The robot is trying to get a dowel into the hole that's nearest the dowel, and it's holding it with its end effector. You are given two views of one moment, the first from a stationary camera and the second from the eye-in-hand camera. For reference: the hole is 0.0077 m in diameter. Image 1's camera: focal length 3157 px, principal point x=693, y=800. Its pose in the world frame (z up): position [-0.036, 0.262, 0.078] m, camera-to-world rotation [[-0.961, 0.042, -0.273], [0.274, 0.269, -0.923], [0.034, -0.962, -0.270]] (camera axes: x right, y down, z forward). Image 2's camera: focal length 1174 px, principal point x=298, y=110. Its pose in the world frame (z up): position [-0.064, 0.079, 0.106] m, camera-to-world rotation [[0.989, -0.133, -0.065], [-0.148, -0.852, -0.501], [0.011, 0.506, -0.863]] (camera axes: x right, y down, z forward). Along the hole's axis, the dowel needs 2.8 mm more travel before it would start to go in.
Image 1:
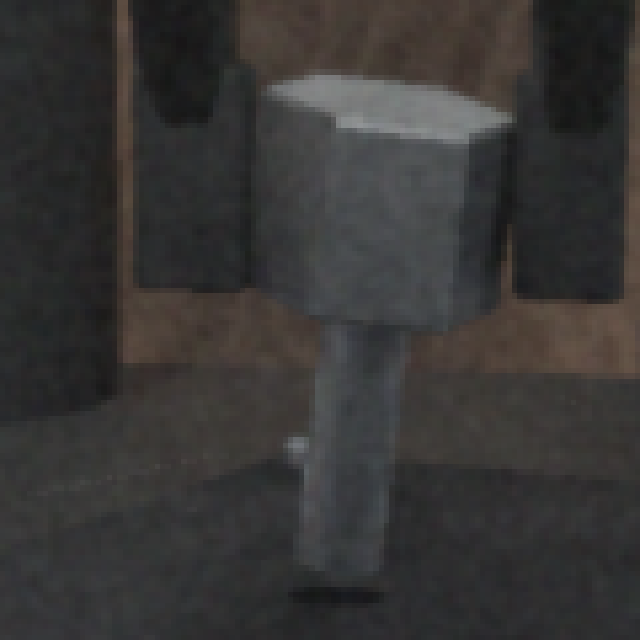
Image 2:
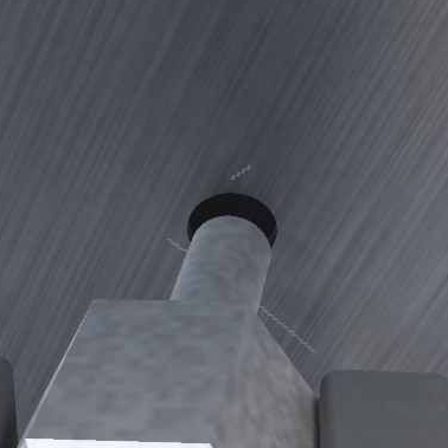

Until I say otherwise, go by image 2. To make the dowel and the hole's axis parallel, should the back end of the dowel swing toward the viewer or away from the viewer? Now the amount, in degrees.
7 degrees away
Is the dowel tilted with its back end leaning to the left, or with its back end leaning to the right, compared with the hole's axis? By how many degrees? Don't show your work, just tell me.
7 degrees left
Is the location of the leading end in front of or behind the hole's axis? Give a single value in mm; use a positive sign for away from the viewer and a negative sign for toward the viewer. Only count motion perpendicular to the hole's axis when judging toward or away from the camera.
0
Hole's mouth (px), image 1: x=337, y=595
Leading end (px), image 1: x=337, y=559
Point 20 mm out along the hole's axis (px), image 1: x=338, y=340
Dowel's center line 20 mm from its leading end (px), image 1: x=368, y=312
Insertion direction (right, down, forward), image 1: [-0.03, 0.96, 0.27]
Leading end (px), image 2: x=230, y=251
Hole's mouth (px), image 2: x=232, y=230
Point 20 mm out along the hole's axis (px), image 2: x=221, y=398
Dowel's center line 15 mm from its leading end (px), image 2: x=198, y=355
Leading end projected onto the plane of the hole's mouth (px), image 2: x=232, y=231
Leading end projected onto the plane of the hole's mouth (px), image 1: x=337, y=595
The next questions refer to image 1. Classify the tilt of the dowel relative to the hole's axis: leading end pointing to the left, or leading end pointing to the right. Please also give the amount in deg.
6 degrees left
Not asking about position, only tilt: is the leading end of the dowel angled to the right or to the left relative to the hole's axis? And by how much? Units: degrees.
6 degrees left
